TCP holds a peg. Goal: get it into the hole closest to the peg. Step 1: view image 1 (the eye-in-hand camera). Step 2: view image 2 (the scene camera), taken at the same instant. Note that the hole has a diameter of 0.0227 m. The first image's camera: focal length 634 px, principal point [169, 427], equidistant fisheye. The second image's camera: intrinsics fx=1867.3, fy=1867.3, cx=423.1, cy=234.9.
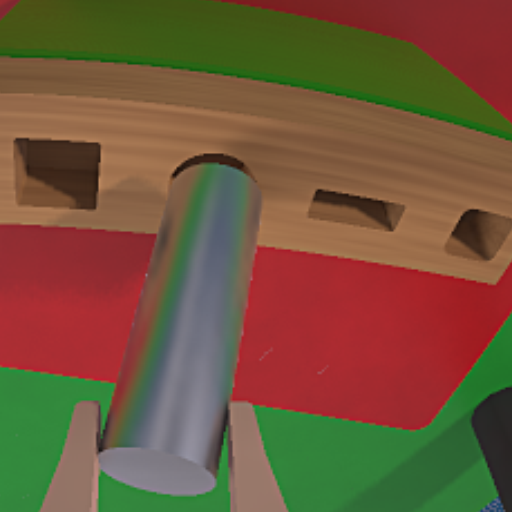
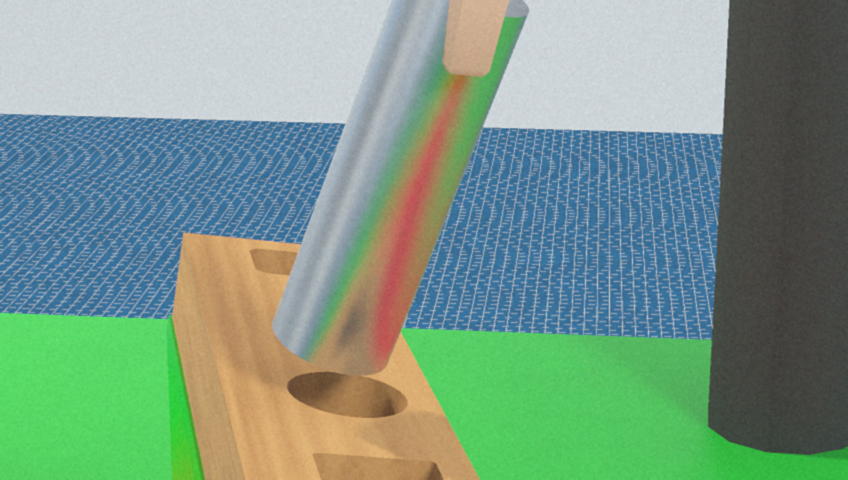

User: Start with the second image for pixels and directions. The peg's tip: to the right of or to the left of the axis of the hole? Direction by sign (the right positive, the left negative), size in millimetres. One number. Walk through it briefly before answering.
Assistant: Tip at [330, 341], hole at [347, 394]
Gap along the axis ≈ 10.2 mm
Pushed straight in, it lands at [322, 392]
Its miss has a component of 24.8 px to the left
Scale that way ≈ 5.4 px/mm
Offset = 24.8 / 5.4 = 4.6 mm
=> -4.6
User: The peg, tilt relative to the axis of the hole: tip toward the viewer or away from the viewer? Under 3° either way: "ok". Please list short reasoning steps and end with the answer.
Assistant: If it were straight, the peg would be seen about 71° from end-on
It's seen about 63° from end-on
Its rear end leans 71 - 63 = 8° toward the viewer, so its tip points away from the viewer
=> Away
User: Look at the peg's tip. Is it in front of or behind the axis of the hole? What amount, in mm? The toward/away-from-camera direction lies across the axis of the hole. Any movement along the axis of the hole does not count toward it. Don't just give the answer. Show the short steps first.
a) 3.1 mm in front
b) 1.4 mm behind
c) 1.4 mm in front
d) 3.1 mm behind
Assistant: The second image: tip at [330, 341], hole at [347, 394]
The first image: tip at [216, 198], hole at [212, 189]
Let g be the gap along the axis, d the offset away from the second image's camera, and s the offset to the right in the second image
s ≈ -4.6 mm
In the second image it looks 9.1 mm out along the axis: 0.94 g + 0.35 d = 9.1
In the first image it looks 0.8 mm across the axis (right is positive): 0.9 d - 0.44 s = 0.8
Solving: g = 10.2 mm, d = -1.4 mm
=> c
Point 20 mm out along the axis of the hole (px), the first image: [216, 238]
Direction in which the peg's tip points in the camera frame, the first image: [0.19, -0.89, 0.41]
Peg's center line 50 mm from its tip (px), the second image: [423, 99]
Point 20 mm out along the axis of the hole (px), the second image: [363, 292]
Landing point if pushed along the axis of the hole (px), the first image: [214, 174]
